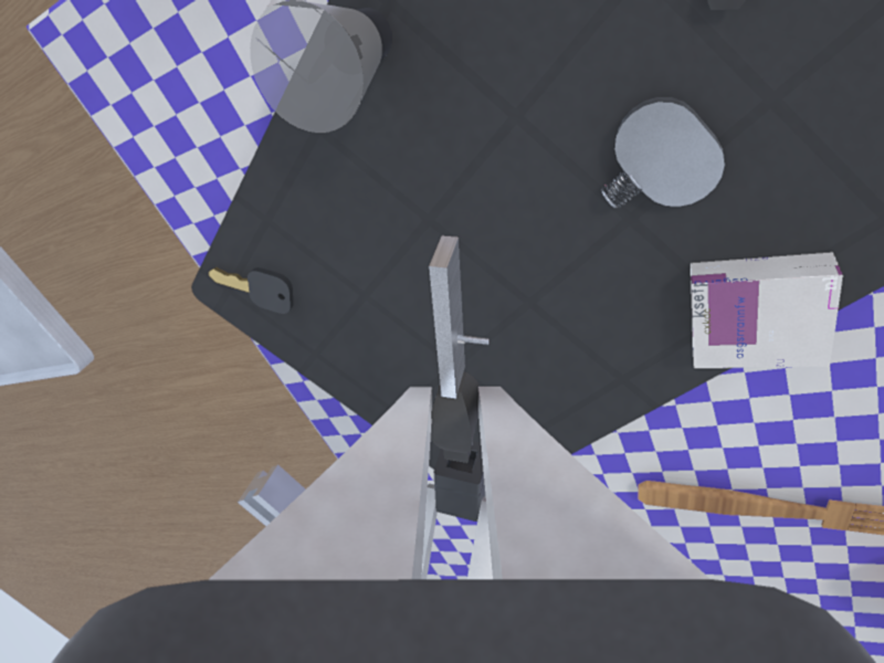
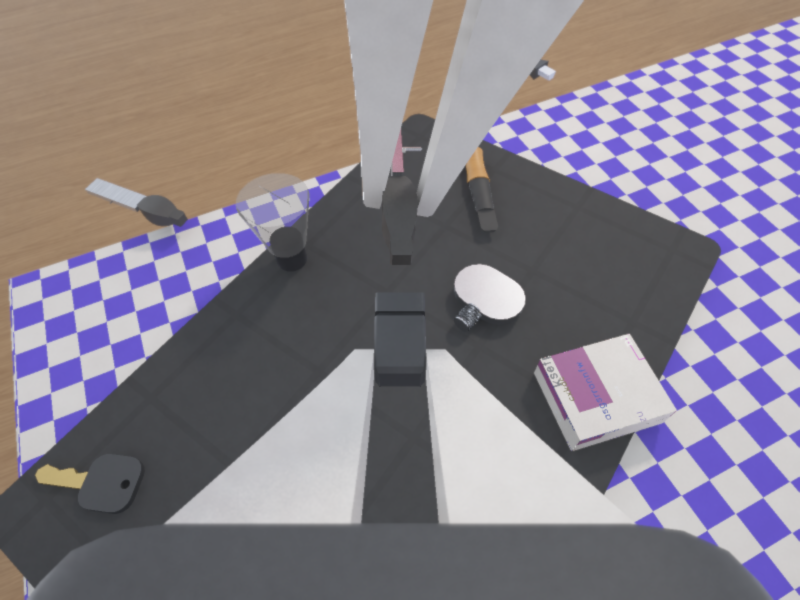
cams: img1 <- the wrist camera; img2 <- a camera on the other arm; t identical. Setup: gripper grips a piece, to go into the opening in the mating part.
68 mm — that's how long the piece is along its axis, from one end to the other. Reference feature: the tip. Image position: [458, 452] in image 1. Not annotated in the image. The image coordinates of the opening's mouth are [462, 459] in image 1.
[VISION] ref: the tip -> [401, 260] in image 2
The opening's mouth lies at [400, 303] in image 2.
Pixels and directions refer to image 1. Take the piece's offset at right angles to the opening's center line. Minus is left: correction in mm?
1 mm
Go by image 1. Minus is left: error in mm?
-1 mm
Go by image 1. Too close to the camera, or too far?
Too close.
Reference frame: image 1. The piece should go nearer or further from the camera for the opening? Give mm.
Further, 6 mm.
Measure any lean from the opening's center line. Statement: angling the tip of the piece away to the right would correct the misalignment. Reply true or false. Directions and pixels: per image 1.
false
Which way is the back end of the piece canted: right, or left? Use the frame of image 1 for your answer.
It's canted left.
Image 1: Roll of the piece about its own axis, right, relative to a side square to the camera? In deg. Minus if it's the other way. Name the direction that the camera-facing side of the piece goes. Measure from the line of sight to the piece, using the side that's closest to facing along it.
-16
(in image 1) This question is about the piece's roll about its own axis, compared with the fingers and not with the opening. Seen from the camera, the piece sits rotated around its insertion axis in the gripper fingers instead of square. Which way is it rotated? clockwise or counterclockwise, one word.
clockwise
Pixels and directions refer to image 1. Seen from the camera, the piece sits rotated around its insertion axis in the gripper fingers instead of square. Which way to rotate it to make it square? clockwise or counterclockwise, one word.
counterclockwise
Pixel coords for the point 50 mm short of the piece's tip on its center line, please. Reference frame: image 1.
[449, 319]
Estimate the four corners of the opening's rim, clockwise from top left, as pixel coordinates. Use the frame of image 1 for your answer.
[453, 446], [477, 451], [471, 472], [446, 466]
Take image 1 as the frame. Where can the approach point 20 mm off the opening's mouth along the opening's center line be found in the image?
[462, 418]
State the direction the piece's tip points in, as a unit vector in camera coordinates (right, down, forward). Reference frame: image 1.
[0.06, 0.72, 0.69]
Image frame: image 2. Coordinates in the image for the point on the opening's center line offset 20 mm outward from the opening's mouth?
[400, 247]
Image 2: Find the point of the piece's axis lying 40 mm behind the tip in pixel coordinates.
[396, 159]
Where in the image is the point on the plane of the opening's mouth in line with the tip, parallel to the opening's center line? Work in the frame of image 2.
[401, 294]
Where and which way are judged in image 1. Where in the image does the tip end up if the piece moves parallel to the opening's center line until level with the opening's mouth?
[458, 475]
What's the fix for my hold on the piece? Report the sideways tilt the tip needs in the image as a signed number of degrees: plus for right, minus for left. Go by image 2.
-2°
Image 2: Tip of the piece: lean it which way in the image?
Left
